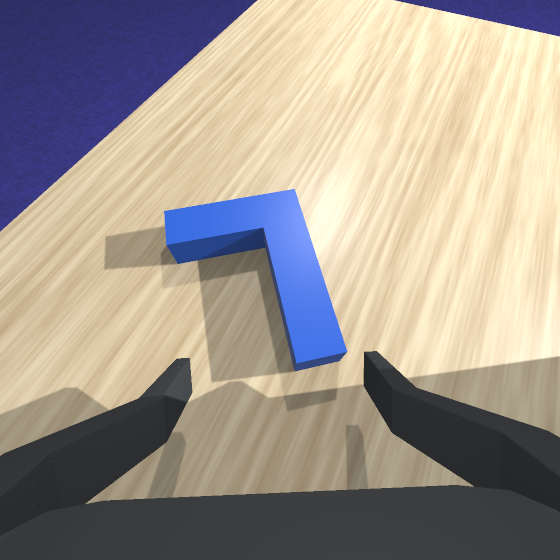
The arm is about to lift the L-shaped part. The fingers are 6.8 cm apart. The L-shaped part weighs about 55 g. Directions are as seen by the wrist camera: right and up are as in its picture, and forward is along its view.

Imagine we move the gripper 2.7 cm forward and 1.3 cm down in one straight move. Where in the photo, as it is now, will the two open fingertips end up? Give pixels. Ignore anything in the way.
(207, 385) and (348, 380)

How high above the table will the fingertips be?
-0.6 cm

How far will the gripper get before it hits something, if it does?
About 2.1 cm

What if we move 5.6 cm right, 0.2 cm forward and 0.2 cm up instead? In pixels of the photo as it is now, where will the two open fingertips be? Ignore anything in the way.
(333, 370) and (501, 363)

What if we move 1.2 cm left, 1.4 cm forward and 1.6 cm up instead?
(173, 328) and (327, 323)
